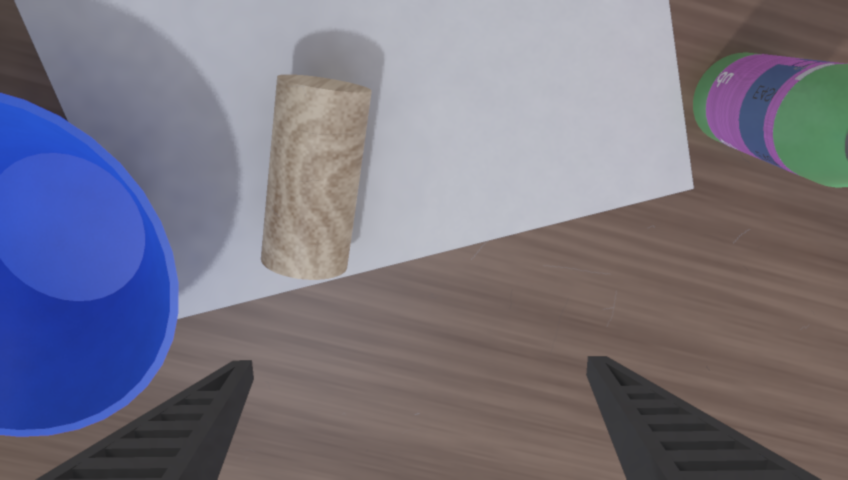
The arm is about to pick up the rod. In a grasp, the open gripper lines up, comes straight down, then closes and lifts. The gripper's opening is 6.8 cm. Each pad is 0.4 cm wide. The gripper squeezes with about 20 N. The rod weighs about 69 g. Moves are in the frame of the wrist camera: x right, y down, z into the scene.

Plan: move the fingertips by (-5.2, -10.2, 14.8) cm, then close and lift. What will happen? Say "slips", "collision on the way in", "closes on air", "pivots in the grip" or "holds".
closes on air

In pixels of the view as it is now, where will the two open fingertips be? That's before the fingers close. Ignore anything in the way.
(222, 65) and (380, 63)
